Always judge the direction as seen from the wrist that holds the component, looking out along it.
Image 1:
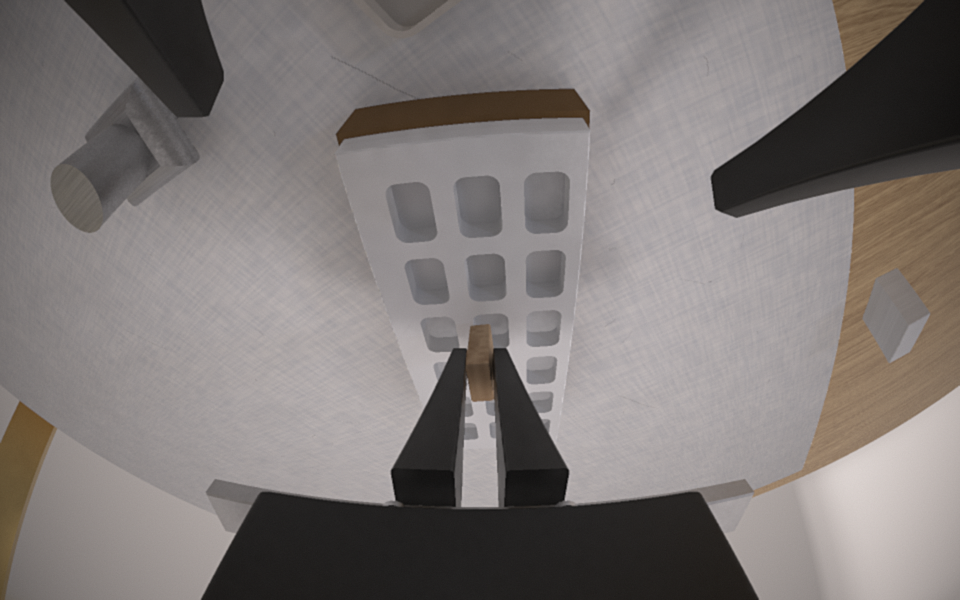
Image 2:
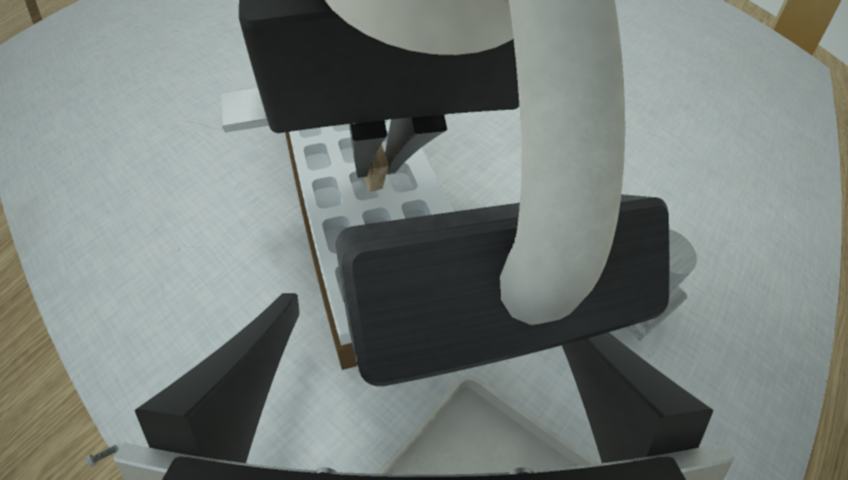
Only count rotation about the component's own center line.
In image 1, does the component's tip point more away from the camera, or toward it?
away

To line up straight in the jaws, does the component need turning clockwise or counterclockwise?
clockwise
